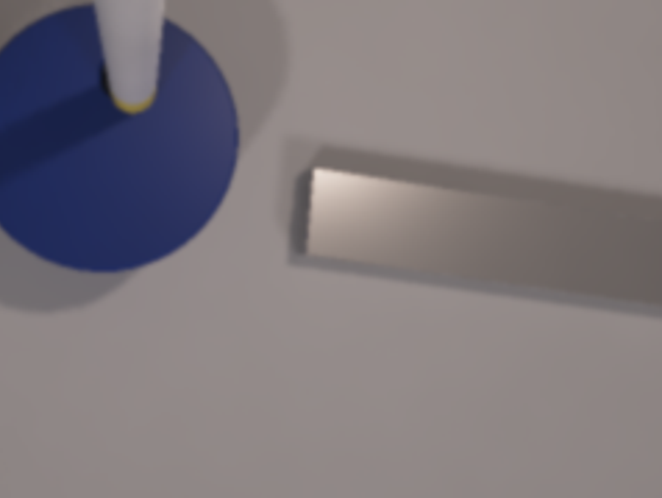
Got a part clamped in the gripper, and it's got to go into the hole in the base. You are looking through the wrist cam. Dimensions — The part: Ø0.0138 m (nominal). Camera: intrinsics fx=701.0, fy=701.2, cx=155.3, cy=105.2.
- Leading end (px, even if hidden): (133,91)
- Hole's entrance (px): (122,75)
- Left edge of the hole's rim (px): (99,75)
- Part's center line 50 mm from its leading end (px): (131,49)
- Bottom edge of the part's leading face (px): (133,109)
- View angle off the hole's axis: 13 deg
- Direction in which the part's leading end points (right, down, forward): [-0.02, 0.19, 0.98]
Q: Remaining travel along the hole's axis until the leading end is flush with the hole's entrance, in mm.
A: Hard to tell from nearly end-on: probably 0 to 5 mm. A look from the side would help.
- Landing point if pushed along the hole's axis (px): (133,91)
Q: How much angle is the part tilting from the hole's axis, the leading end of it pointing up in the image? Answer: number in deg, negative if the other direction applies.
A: 0
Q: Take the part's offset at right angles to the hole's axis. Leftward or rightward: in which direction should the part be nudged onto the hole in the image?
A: Leftward
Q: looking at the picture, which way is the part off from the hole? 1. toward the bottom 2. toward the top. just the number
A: 1
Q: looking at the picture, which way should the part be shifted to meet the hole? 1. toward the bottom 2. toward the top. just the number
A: 2
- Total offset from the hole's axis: 6.3 mm
